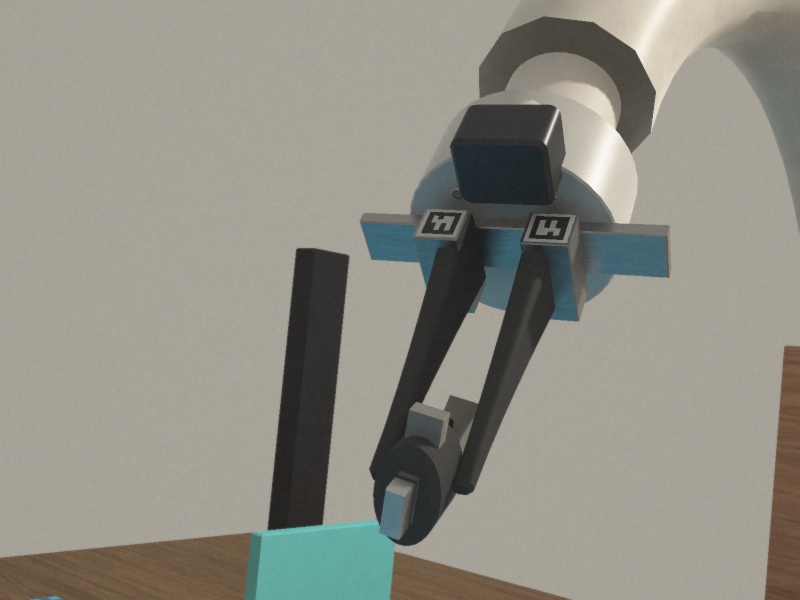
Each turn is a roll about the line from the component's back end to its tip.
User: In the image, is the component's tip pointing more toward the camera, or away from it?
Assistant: Toward
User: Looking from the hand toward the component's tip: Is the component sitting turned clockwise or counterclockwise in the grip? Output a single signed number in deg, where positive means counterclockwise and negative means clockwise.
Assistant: 12
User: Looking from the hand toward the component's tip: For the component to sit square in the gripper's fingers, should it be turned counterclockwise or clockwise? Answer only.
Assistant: Clockwise
